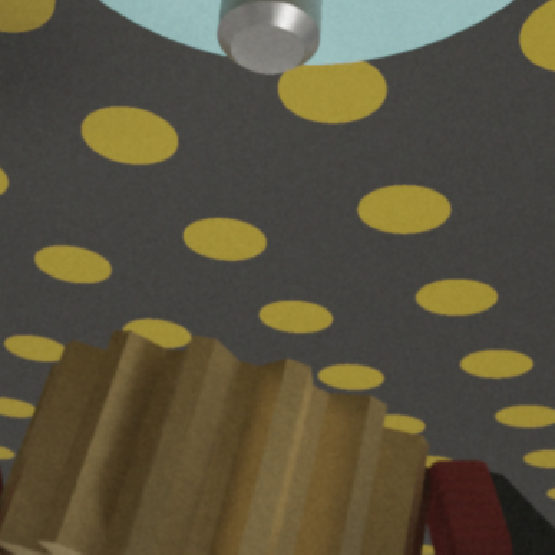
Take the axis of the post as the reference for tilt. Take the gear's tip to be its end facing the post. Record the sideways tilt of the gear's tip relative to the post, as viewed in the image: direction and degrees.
Right, 9.7°

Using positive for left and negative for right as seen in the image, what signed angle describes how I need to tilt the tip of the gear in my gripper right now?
9.7°

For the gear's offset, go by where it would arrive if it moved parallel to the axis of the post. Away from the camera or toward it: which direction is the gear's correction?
Toward the camera.

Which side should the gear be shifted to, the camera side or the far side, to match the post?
The camera side, 9 mm.
